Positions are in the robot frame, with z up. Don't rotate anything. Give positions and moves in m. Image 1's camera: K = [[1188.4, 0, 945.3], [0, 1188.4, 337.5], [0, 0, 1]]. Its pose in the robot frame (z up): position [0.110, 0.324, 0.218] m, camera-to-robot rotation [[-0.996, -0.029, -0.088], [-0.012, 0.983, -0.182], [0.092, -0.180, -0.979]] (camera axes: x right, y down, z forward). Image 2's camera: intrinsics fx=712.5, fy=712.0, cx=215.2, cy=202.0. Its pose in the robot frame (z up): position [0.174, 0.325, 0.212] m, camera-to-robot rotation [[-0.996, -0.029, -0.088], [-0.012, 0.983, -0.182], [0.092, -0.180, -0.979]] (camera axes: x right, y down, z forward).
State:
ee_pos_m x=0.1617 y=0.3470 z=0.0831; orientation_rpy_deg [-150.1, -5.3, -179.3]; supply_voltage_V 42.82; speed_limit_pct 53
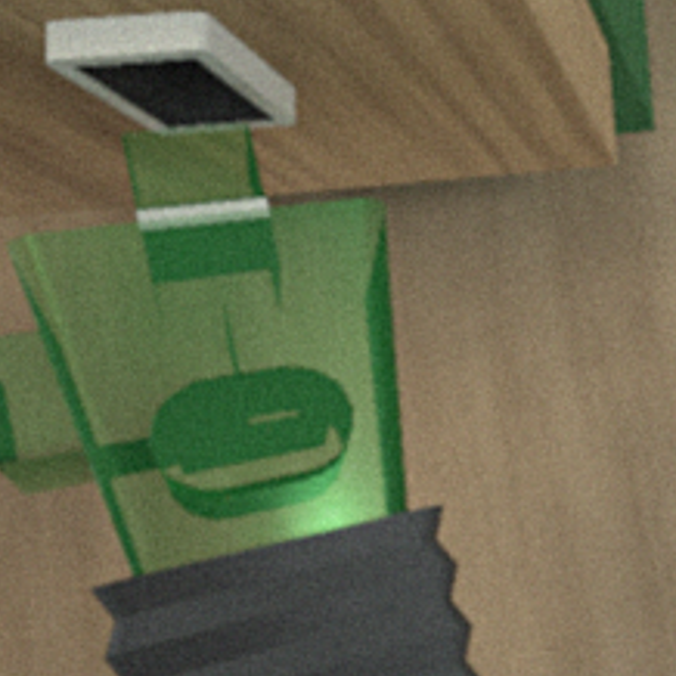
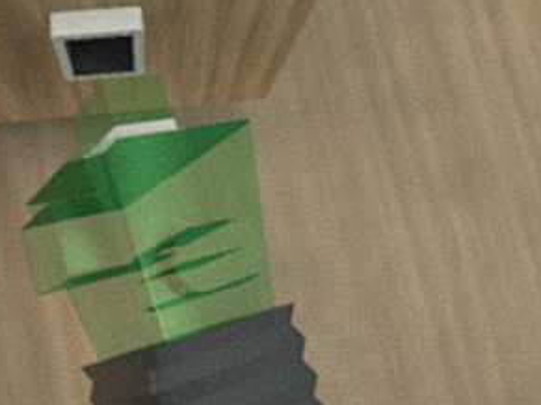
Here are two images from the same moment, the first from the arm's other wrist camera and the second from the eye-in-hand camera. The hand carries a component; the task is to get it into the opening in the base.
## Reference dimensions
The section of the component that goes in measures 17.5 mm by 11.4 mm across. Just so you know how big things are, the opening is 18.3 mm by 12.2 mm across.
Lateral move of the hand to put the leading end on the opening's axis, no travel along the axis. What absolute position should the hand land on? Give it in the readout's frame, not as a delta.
x=0.1630 y=0.3472 z=0.0821
